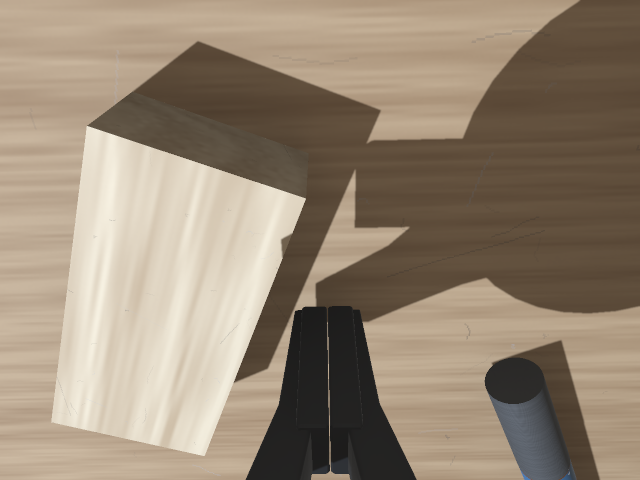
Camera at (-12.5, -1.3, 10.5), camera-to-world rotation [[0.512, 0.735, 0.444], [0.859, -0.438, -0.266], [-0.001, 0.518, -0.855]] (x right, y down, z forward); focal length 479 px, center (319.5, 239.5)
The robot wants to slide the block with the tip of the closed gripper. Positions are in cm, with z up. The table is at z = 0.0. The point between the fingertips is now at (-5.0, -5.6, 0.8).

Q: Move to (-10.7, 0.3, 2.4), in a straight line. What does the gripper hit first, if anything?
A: Nothing

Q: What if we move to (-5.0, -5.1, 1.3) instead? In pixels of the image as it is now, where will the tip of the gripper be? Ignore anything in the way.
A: (345, 334)
